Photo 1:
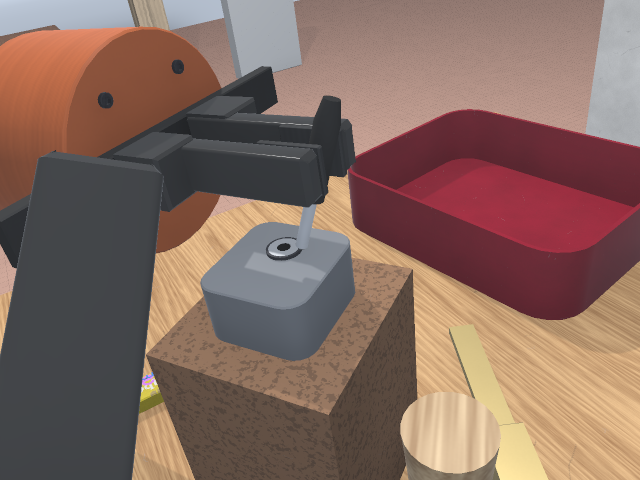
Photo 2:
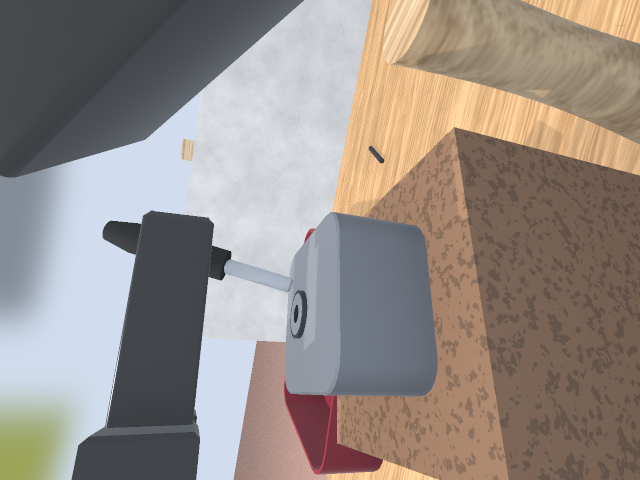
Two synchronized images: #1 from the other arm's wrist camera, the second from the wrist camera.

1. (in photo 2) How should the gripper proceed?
Swing the grasped component's tail end 12 degrees toward the bottom of the picture and 14 degrees to the near side, pivoting on its tip. Move the grasped component 7.0 mm toward the bottom of the picture and 1.2 mm to the near side. Then push it straight in.
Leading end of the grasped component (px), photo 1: (301, 247)
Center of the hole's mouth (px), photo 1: (283, 247)
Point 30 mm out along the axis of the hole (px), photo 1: (268, 165)
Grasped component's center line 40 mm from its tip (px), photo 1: (325, 131)
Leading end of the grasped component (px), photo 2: (291, 285)
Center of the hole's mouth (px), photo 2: (296, 313)
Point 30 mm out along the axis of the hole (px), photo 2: (172, 304)
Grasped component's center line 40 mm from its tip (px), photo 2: (144, 241)
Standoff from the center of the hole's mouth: 1.6 mm
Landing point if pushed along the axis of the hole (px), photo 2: (297, 286)
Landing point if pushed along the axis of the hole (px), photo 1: (301, 251)

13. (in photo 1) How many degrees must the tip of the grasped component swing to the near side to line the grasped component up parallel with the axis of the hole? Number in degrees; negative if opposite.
0

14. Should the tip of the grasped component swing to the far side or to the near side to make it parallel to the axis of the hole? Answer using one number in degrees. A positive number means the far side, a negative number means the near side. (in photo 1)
0

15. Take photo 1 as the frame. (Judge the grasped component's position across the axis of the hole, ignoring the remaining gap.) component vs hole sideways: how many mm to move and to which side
5.6 mm, left

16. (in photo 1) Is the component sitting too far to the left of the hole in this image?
No
